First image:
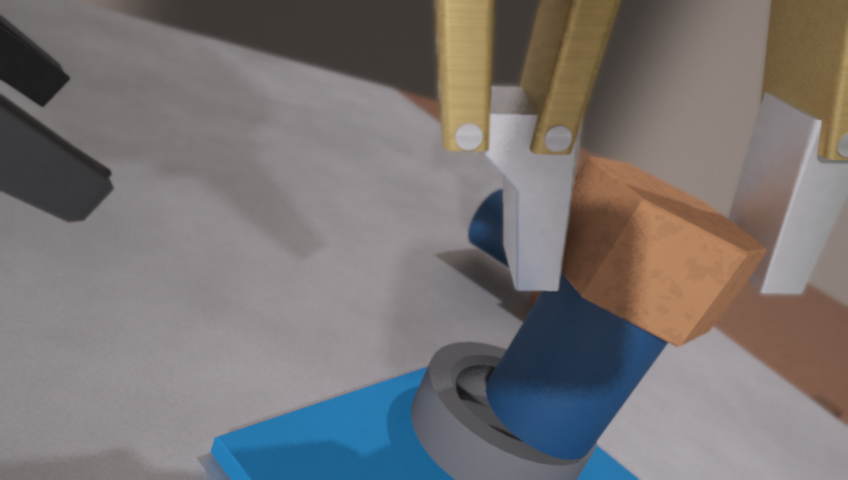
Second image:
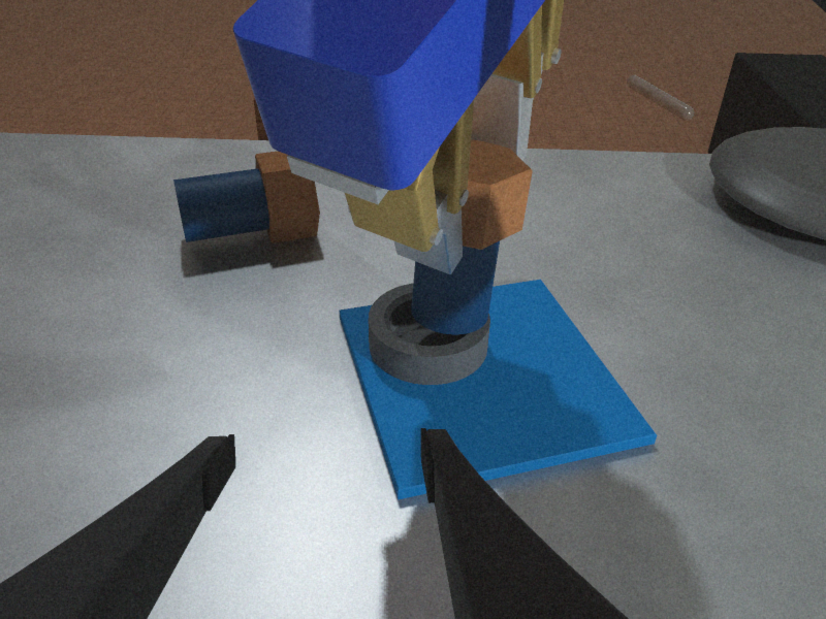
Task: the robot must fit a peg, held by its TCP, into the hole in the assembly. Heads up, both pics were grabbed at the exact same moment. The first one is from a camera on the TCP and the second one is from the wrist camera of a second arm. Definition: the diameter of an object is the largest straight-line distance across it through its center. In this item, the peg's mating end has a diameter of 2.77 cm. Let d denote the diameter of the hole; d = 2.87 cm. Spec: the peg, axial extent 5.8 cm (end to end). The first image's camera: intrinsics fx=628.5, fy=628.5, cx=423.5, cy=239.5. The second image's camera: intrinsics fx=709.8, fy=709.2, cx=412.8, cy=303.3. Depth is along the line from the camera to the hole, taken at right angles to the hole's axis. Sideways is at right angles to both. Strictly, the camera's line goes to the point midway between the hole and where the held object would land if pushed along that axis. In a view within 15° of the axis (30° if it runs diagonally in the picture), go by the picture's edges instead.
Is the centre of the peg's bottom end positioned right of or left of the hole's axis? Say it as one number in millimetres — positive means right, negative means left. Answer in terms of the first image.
6.9
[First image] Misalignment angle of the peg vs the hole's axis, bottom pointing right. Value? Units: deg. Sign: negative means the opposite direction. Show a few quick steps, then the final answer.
Bottom at (538, 413)
50 mm back along its center line: (656, 235)
If it were straight, that would be at (639, 227)
The difference has a component of 19.0 px right
At about 5.09 px/mm, that's 19.0 / 5.09 = 3.7 mm
Its tail end leans asin(3.7 / 50) = 4° that way, so its bottom points left
Final answer: -4
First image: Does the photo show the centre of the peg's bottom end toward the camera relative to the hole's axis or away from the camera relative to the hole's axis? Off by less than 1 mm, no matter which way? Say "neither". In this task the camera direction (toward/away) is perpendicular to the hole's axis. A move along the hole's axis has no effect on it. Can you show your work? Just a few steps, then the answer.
The first image: bottom at (538, 413), hole at (513, 396)
The second image: bottom at (449, 311), hole at (429, 316)
Let g be the gap along the axis, d the offset away from the first image's camera, and s the offset to the right in the first image
s ≈ 6.9 mm
In the first image it looks -0.5 mm out along the axis: 0.86 g + 0.5 d - 0.01 s = -0.5
In the second image it looks 7.2 mm across the axis (right is positive): -0.6 d + 0.8 s = 7.2
Solving: g = 1.1 mm, d = -2.8 mm
Final answer: Toward
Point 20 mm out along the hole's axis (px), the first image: (548, 329)
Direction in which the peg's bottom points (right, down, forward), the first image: [-0.42, 0.83, 0.37]
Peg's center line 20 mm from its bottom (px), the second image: (455, 263)
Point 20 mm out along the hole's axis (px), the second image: (431, 270)
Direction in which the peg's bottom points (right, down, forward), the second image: [-0.07, 0.83, 0.55]
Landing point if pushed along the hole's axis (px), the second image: (449, 314)
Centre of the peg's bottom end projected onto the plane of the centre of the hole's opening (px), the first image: (536, 417)
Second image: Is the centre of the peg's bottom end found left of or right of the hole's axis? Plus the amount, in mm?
7.2 mm right
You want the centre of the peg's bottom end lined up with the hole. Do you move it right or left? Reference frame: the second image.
Left
